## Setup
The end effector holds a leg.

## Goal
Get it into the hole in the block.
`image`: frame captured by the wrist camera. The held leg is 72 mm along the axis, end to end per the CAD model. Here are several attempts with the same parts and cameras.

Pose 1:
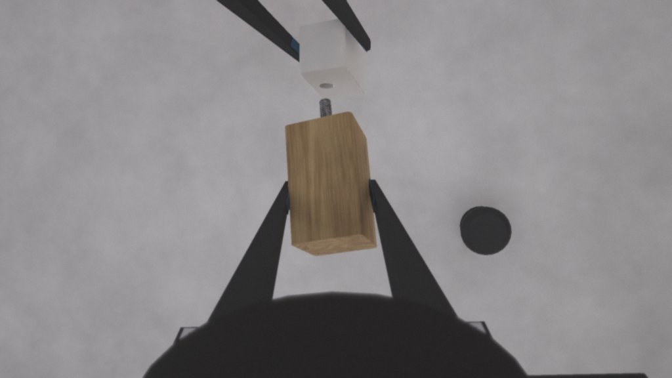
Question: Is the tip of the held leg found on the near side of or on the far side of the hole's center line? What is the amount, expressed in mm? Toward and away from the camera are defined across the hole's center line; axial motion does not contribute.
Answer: Near side, 10.5 mm
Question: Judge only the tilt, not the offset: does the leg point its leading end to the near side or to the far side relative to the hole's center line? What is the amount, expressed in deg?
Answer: Far side, 11°
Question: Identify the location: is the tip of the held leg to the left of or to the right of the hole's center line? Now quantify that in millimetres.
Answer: Left, 0.7 mm
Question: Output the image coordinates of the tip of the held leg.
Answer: (325, 101)
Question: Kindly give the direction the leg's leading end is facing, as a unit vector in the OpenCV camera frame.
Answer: [-0.07, -0.93, 0.35]

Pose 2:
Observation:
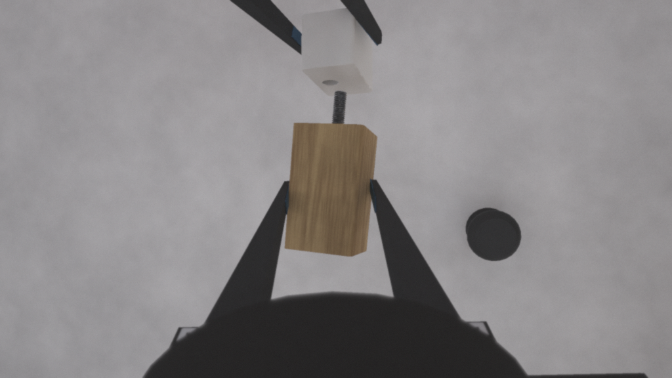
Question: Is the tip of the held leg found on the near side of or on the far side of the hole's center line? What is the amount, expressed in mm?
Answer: Near side, 1.0 mm
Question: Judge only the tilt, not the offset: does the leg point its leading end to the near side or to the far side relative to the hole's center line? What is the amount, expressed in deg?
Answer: Near side, 3°
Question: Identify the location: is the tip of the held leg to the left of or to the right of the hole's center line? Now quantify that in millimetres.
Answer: Right, 4.8 mm
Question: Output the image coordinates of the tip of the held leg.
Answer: (340, 92)
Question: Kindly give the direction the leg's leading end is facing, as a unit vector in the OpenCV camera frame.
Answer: [0.09, -1.00, 0.05]

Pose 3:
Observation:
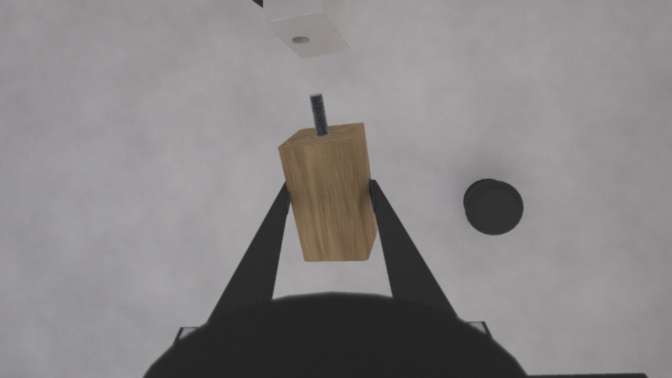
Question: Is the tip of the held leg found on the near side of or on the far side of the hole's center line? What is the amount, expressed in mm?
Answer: Far side, 9.5 mm
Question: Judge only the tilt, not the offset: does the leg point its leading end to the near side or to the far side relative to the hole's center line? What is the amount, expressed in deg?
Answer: Near side, 24°
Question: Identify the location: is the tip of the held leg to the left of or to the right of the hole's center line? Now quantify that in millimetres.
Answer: Right, 5.1 mm
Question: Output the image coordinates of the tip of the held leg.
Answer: (315, 94)
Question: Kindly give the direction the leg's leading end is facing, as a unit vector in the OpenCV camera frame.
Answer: [-0.16, -0.93, -0.34]

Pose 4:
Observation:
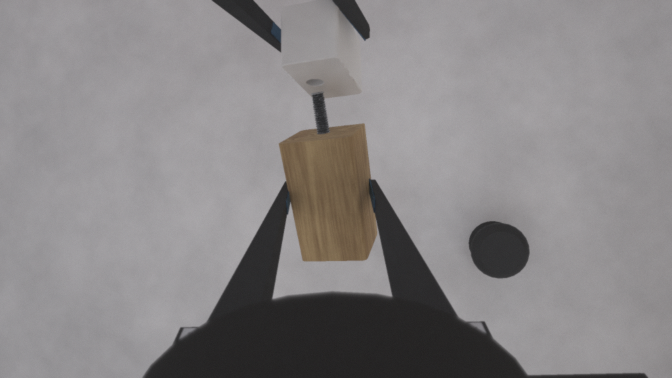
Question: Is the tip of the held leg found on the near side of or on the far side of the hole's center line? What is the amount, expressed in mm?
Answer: Far side, 3.3 mm
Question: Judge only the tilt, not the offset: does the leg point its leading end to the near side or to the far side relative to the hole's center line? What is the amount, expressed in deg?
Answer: Near side, 25°
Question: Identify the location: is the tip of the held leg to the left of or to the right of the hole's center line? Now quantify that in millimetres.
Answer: Right, 0.9 mm
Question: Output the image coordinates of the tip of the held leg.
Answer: (317, 92)
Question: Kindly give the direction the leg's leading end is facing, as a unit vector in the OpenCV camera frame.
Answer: [-0.15, -0.95, -0.27]

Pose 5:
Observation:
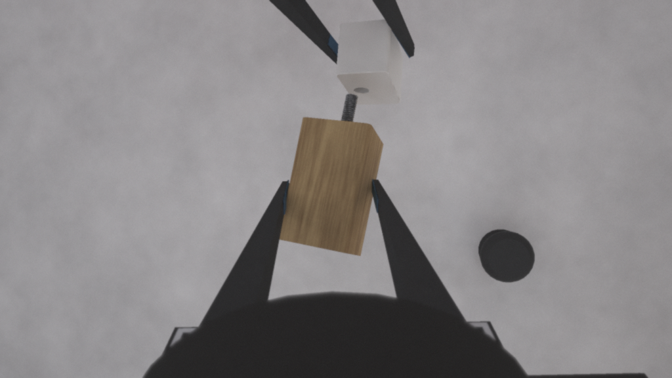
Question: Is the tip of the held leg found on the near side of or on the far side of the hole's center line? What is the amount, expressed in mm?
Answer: Near side, 3.6 mm
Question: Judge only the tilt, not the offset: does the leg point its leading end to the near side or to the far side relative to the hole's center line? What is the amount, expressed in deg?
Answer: 0°
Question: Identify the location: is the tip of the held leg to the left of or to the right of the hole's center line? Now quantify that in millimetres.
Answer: Left, 4.3 mm
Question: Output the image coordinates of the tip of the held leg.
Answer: (352, 95)
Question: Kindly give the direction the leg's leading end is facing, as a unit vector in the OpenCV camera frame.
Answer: [0.20, -0.97, 0.15]

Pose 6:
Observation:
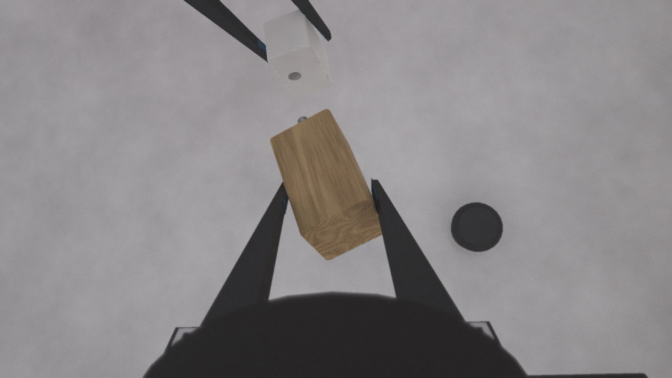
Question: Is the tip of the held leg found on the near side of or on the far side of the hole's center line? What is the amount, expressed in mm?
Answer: Near side, 1.2 mm
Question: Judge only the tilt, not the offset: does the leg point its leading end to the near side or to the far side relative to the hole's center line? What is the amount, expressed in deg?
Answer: Far side, 16°
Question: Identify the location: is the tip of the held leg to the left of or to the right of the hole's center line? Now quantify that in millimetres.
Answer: Right, 0.8 mm
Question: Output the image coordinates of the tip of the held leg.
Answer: (302, 120)
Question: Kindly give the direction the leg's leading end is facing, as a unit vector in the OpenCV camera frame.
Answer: [-0.29, -0.73, 0.61]

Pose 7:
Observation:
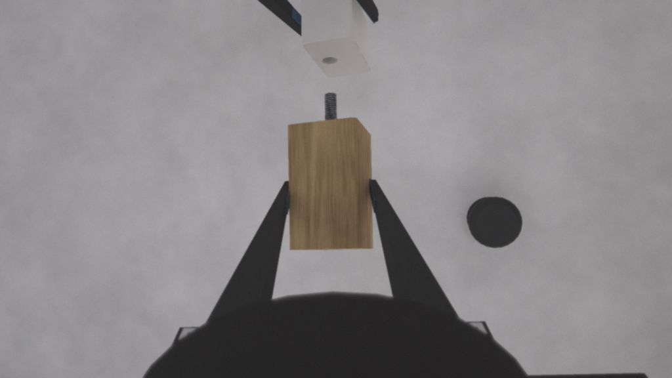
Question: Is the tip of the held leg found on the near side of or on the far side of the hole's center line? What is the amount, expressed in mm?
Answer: 0.0 mm
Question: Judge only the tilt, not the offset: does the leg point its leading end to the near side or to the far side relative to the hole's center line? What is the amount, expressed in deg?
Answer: 0°
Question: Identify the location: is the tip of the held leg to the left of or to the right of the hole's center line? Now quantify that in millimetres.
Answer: 0.0 mm
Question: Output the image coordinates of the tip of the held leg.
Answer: (330, 94)
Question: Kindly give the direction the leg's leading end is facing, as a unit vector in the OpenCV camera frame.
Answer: [-0.02, -0.99, 0.16]

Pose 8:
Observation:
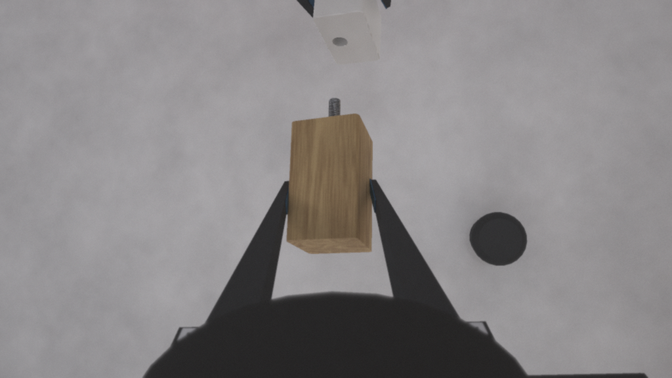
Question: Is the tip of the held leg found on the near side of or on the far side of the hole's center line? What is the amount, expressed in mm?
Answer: Far side, 10.6 mm
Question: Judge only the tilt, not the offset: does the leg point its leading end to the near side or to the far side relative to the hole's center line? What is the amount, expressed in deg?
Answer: Far side, 4°
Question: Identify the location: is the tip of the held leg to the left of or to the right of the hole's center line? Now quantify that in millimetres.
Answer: Left, 0.4 mm
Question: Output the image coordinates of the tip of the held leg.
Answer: (334, 100)
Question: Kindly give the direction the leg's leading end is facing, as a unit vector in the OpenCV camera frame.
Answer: [0.02, -0.94, 0.34]
